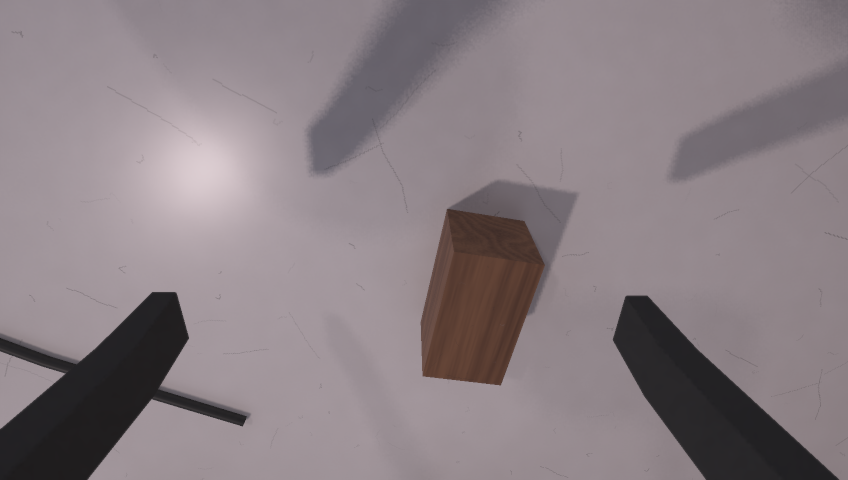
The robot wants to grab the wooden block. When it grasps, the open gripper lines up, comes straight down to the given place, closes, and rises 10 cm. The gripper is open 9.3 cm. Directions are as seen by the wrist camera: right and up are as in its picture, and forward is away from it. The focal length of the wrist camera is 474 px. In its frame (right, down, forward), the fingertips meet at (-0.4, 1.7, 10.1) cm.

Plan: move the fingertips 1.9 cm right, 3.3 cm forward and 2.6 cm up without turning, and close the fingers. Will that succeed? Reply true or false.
false

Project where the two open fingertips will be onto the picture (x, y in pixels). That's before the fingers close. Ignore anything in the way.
(312, 203) and (638, 208)

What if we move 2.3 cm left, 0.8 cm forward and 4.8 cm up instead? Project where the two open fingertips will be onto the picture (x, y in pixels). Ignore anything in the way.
(98, 100) and (507, 109)

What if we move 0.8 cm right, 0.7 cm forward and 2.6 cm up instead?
(232, 197) and (638, 203)

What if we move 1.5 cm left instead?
(110, 316) and (548, 318)

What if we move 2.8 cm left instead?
(48, 316) and (488, 318)
